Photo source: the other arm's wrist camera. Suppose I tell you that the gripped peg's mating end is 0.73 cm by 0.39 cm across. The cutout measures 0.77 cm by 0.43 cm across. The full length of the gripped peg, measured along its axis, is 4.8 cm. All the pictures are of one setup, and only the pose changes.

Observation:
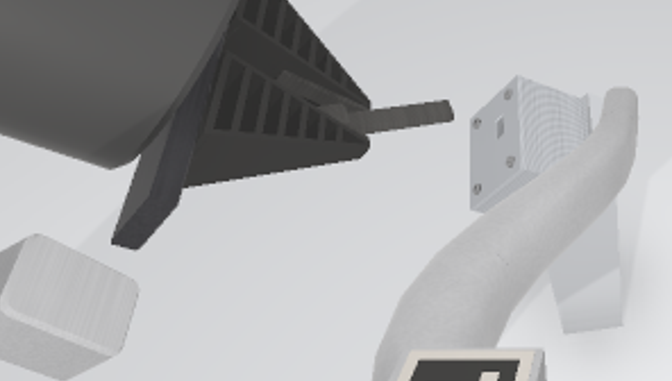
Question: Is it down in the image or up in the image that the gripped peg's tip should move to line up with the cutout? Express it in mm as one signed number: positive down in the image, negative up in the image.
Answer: +1
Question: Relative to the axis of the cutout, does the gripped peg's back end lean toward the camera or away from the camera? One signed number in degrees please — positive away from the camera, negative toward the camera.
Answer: +8.4
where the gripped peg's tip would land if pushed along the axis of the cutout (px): [495, 124]

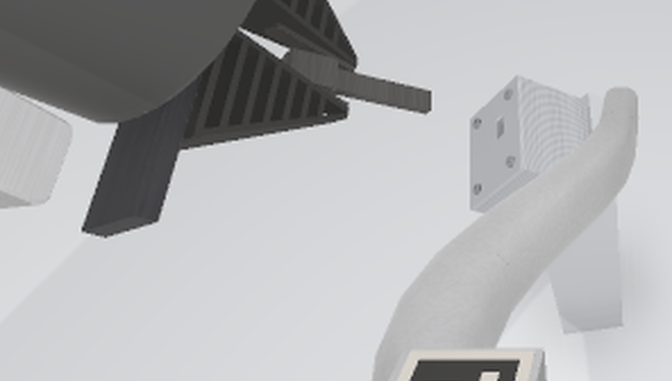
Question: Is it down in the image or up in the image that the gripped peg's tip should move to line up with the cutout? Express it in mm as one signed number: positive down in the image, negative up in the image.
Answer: +1
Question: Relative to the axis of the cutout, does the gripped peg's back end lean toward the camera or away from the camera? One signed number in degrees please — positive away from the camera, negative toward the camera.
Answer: -3.9
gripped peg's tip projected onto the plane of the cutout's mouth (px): [491, 122]
